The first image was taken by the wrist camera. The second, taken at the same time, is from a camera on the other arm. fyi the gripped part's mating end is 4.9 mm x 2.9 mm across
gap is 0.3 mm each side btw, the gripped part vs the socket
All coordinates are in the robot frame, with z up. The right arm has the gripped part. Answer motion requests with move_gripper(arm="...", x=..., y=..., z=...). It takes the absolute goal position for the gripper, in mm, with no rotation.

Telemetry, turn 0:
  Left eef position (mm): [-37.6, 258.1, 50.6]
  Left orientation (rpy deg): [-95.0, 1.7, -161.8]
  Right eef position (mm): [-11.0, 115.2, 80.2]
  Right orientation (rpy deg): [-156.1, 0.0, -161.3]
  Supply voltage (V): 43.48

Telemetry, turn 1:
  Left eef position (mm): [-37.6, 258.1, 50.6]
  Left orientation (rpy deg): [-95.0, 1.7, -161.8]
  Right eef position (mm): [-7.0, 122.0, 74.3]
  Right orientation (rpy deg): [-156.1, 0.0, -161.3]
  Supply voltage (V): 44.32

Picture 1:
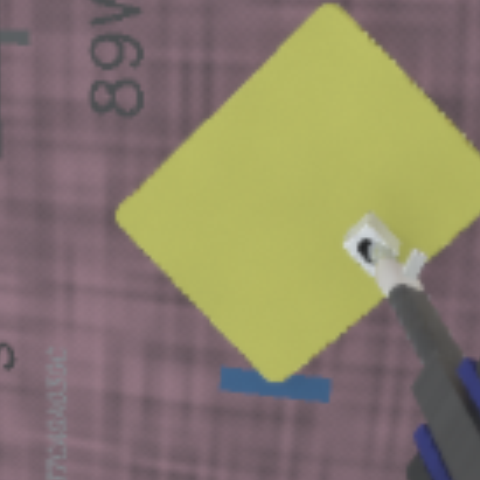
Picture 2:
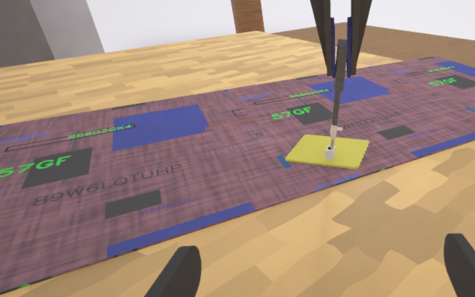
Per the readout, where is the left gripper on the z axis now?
50.6 mm
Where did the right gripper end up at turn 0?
[-11.0, 115.2, 80.2]
